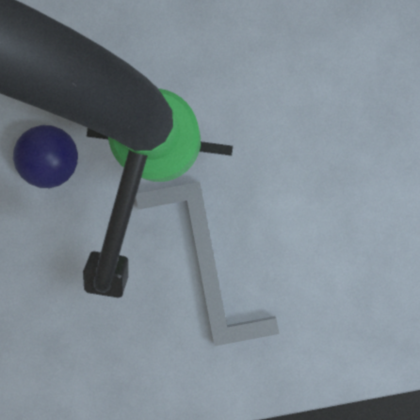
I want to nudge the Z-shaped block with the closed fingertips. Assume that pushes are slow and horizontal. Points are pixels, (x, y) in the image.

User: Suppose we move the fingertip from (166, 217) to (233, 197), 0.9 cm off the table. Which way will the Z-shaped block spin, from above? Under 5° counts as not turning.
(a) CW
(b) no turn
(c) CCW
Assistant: a
